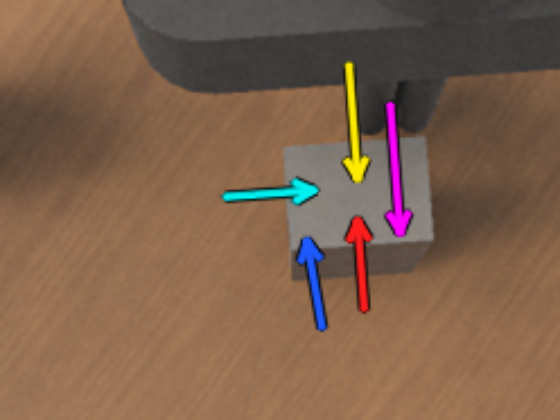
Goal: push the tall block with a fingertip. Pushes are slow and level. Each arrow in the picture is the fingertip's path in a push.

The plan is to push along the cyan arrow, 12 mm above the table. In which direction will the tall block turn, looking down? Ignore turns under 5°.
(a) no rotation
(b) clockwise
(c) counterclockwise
b
